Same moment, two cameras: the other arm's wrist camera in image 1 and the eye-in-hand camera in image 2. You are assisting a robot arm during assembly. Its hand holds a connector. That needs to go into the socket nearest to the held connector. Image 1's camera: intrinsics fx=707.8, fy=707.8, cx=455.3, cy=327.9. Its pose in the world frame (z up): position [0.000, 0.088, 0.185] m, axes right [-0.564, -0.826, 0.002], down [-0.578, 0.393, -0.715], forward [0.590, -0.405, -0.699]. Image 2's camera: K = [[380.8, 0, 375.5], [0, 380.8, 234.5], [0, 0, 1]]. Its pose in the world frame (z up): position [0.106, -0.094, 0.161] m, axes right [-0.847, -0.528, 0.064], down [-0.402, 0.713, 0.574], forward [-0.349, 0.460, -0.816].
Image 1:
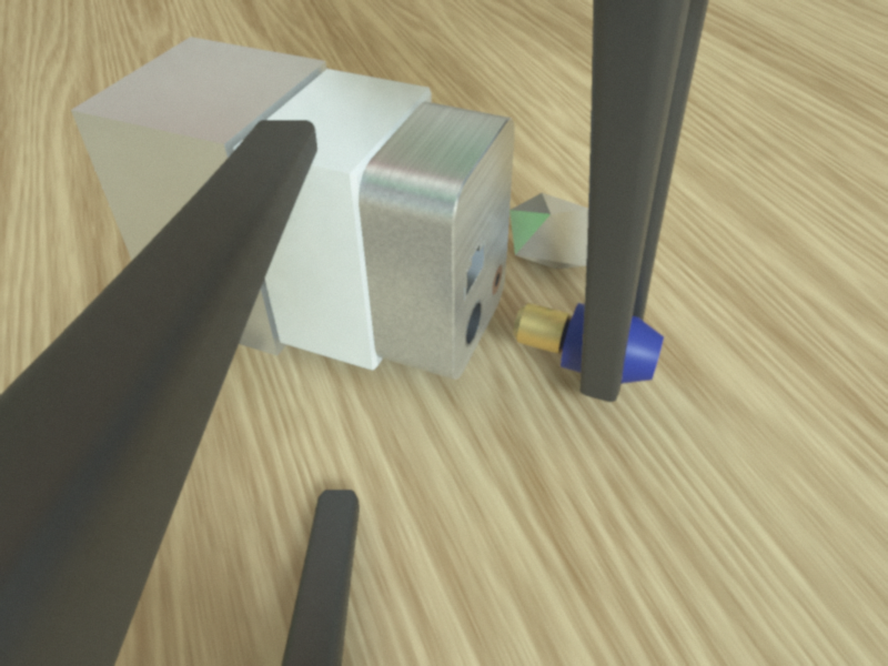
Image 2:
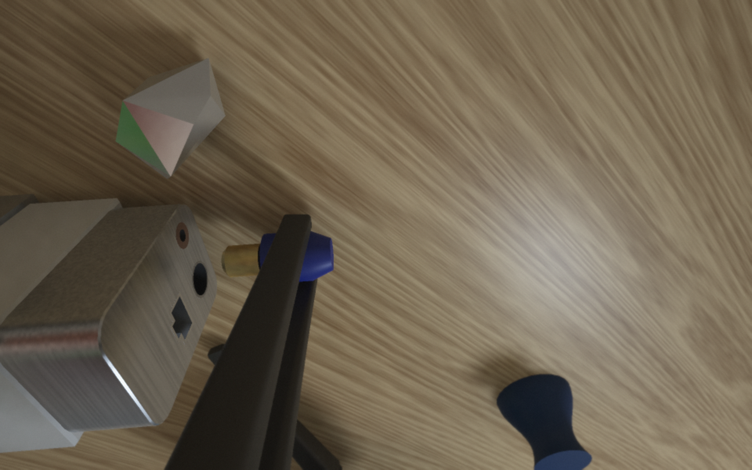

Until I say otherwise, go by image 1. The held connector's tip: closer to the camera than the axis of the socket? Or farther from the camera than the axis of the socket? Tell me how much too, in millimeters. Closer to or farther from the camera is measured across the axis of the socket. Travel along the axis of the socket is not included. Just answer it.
farther, 5.0 mm
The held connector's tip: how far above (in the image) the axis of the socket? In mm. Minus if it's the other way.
3.5
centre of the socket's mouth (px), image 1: (473, 323)
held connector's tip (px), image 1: (517, 321)
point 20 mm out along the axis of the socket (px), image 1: (548, 343)
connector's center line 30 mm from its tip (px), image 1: (632, 351)
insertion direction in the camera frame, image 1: [-0.93, -0.26, 0.26]
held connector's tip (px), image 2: (225, 261)
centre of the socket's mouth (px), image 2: (200, 279)
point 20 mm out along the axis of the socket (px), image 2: (258, 274)
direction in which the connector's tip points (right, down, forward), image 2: [-1.00, 0.07, -0.03]
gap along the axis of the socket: 10.0 mm
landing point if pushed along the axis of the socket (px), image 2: (195, 263)
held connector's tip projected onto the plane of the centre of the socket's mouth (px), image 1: (481, 311)
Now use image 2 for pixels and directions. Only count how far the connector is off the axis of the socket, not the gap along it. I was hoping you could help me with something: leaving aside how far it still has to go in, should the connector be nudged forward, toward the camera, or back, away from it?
back
